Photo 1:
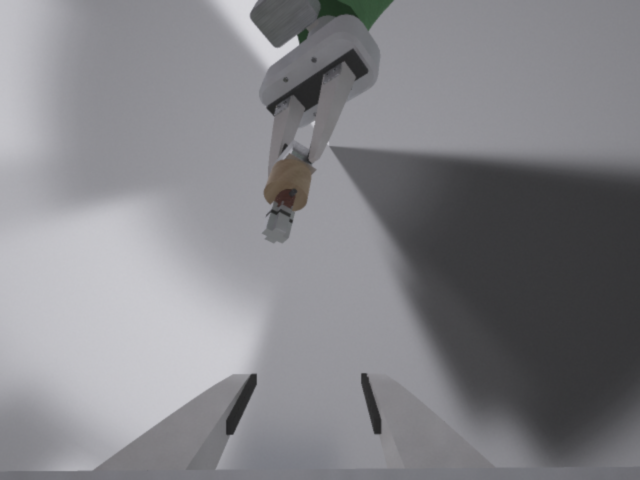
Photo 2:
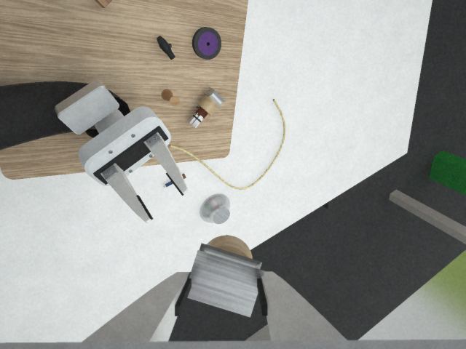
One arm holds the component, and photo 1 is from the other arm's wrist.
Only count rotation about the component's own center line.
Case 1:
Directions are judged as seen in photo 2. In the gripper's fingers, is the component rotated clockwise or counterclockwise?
Clockwise

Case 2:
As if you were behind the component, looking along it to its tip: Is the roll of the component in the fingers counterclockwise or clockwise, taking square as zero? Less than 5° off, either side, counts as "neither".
Clockwise
